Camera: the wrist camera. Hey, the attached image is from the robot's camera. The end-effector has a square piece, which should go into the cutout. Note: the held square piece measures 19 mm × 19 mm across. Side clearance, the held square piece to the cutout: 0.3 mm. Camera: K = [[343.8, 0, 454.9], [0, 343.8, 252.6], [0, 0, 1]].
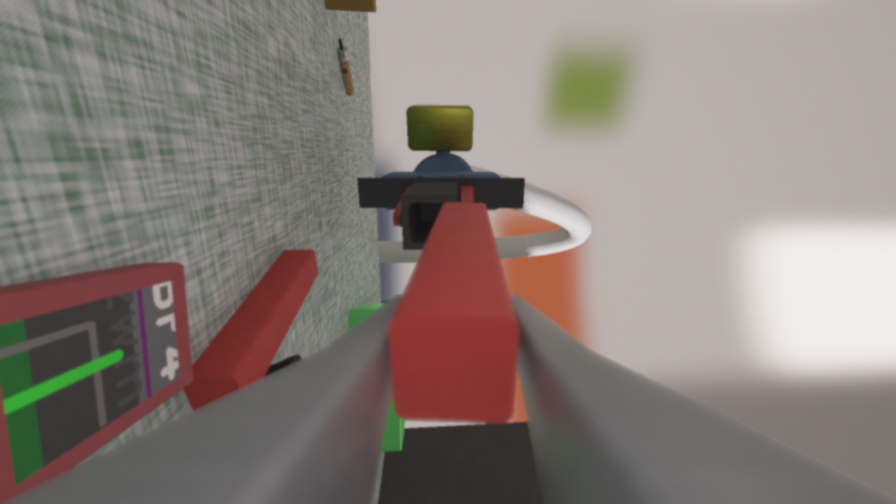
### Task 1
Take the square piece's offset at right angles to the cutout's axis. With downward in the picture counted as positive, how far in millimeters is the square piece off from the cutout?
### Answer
-2.8 mm

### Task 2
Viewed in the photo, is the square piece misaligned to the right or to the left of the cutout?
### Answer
Right

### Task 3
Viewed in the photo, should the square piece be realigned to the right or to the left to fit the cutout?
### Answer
Left

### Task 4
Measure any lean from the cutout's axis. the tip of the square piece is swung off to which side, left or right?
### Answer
right

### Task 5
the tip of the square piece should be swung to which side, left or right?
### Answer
left

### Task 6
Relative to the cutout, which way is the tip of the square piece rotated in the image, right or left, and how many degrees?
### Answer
Right, 2 degrees
